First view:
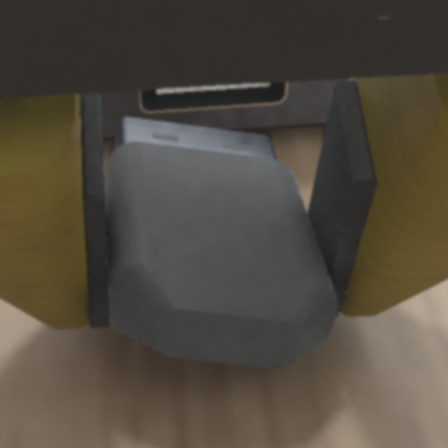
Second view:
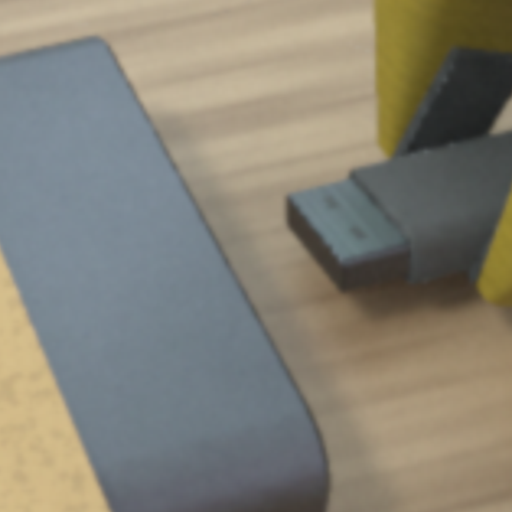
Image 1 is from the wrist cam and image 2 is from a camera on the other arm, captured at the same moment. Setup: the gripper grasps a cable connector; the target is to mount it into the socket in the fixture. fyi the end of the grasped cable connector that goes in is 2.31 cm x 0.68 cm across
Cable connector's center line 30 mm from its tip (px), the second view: (476, 200)
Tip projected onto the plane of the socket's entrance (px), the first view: (181, 93)
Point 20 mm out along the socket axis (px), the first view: (226, 137)
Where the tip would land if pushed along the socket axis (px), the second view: (197, 272)
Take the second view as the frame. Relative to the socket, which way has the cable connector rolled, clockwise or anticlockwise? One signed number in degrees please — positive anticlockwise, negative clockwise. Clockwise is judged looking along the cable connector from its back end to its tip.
-11.9
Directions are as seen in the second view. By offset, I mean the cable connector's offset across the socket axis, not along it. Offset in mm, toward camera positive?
2.7 mm
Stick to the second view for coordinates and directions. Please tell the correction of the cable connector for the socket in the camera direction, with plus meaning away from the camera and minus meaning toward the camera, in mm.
+2.7 mm
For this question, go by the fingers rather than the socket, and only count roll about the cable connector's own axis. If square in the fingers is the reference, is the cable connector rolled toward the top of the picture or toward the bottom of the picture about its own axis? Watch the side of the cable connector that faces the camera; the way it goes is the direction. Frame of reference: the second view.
Up
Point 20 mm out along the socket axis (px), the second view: (298, 218)
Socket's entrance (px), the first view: (213, 85)
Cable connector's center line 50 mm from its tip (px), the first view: (227, 335)
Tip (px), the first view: (191, 147)
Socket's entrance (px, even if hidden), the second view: (186, 246)
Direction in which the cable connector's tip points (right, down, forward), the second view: [-0.95, 0.24, -0.19]
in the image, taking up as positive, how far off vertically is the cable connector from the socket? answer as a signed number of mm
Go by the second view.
-4.5 mm
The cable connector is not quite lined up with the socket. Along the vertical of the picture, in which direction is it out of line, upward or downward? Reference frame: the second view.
Downward
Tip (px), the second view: (312, 242)
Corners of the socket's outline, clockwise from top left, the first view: (140, 68), (287, 57), (284, 101), (141, 111)
